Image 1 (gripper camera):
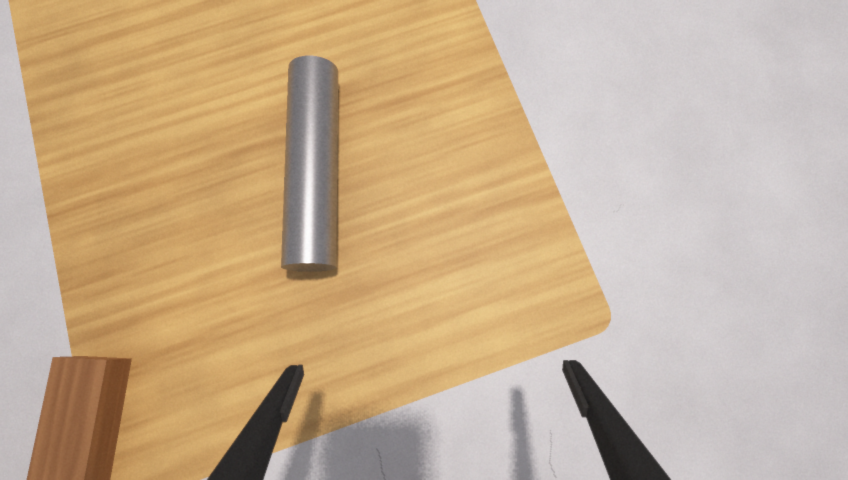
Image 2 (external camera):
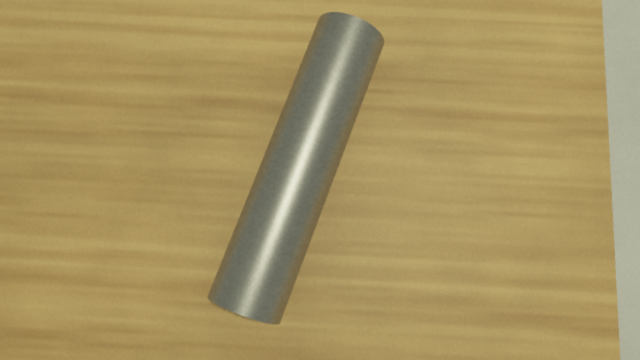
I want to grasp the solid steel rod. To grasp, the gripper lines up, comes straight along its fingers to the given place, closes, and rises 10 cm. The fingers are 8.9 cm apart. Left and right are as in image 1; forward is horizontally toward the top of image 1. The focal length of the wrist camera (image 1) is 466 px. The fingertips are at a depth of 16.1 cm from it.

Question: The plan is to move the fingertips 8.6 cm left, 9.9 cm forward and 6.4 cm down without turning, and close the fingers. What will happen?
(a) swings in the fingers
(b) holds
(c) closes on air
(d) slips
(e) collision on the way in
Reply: b

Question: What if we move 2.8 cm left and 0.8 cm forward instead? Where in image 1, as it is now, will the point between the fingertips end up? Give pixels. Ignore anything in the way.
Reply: [352, 342]

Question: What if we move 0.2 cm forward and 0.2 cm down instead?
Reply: [432, 361]

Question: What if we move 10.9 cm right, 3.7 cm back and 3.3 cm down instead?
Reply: [710, 461]

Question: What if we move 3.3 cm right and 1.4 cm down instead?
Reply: [521, 365]

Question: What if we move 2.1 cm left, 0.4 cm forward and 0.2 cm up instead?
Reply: [371, 354]

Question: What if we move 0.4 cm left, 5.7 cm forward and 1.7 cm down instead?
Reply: [423, 220]
